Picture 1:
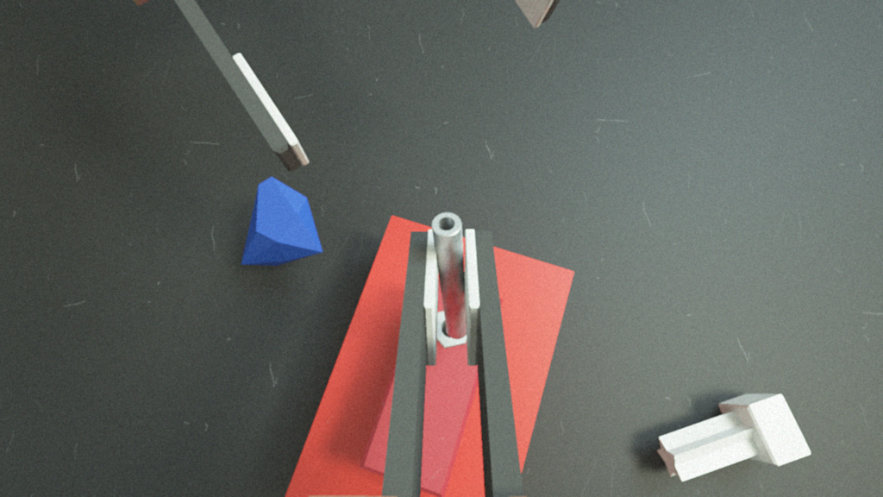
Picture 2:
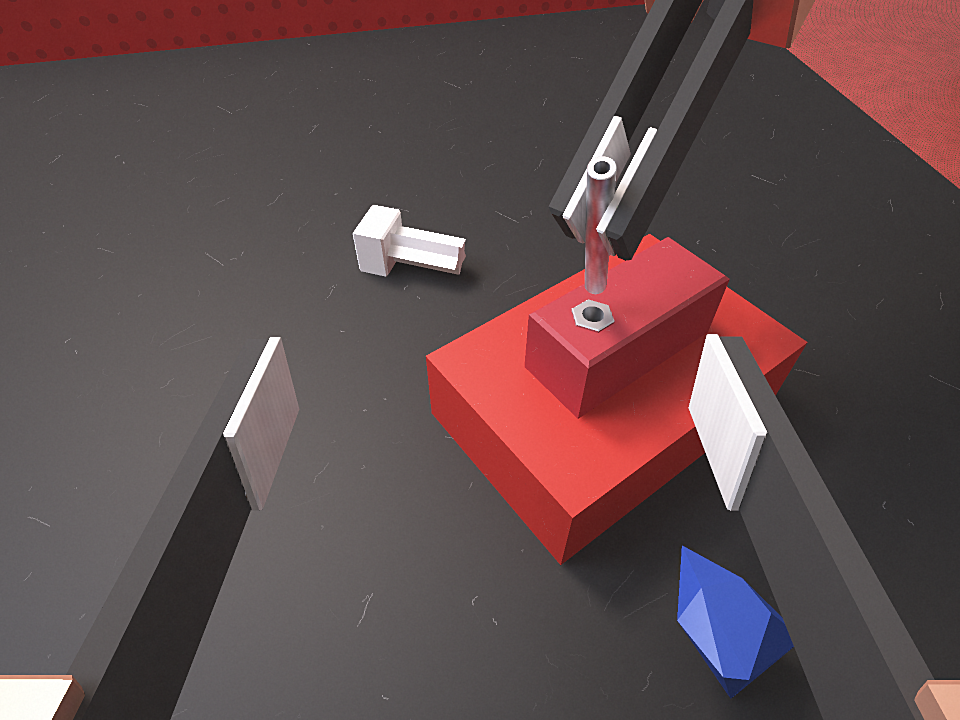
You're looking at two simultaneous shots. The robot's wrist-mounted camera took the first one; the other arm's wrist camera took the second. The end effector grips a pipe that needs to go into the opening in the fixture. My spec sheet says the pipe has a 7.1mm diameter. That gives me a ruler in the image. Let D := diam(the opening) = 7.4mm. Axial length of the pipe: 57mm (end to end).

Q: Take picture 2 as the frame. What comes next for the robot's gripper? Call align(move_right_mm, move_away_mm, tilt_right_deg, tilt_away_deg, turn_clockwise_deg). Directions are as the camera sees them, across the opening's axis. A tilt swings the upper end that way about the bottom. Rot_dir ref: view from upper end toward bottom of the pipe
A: align(1.1, -2.5, 4, 19, 0)
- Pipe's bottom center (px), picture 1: (457, 329)
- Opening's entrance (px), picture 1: (451, 327)
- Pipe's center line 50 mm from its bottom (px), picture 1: (448, 241)
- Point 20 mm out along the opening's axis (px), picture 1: (451, 319)
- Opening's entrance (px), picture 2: (593, 314)
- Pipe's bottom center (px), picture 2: (595, 284)
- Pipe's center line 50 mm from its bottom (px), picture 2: (600, 186)
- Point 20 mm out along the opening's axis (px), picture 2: (602, 269)
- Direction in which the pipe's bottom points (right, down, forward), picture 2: [0.14, 0.39, 0.91]
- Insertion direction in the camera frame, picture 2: [0.00, 0.64, 0.77]
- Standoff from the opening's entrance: 10.9 mm
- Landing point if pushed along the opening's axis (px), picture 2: (591, 308)
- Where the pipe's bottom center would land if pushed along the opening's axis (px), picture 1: (456, 333)
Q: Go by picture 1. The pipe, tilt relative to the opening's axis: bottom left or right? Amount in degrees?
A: Right, 3 degrees
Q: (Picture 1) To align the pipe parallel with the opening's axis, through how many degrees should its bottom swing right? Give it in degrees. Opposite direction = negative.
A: -3
